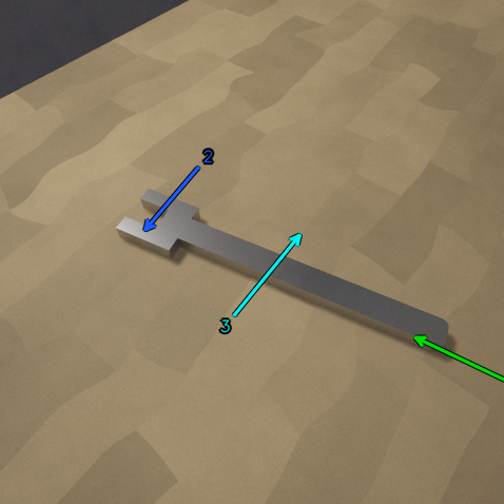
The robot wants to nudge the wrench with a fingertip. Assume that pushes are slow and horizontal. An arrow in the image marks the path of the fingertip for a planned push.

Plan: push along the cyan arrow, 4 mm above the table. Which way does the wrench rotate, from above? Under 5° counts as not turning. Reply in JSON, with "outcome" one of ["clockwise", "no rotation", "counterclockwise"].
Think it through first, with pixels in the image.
The push goes from [234, 315] to [299, 235].
In the image, it goes mostly up.
The center of mass is at [260, 263].
The push's line passes right of the center of mass.
Pushing up, right of the center of mass, turns it counterclockwise.
Answer: {"outcome": "counterclockwise"}
